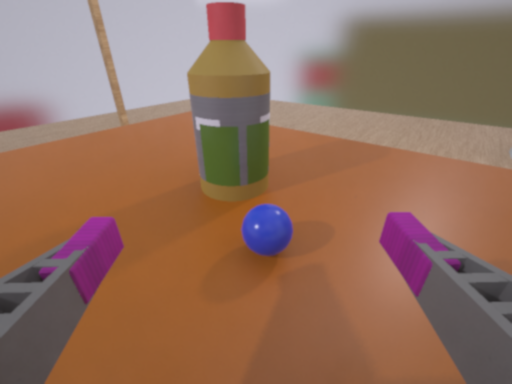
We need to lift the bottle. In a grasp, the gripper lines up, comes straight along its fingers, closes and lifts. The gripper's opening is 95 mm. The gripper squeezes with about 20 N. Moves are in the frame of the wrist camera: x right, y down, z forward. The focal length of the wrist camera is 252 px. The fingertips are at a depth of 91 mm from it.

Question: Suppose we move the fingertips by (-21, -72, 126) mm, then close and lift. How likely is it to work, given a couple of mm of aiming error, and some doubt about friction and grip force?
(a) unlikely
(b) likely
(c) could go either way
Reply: b

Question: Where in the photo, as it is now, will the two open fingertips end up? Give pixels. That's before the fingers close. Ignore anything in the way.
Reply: (174, 124) and (285, 123)
